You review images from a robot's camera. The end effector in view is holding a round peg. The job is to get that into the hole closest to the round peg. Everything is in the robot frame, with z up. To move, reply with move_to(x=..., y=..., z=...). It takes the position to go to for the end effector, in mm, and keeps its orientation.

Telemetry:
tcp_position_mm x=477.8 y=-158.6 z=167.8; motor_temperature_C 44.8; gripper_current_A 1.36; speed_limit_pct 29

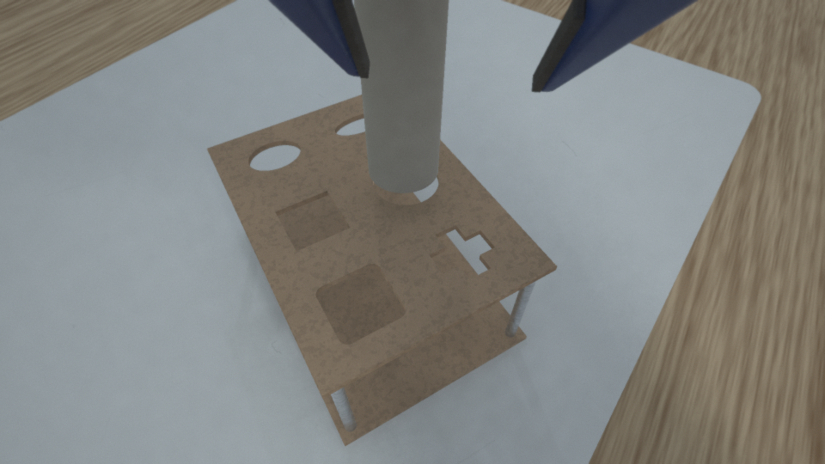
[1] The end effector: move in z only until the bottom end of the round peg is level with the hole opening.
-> move_to(x=477.8, y=-158.6, z=158.2)
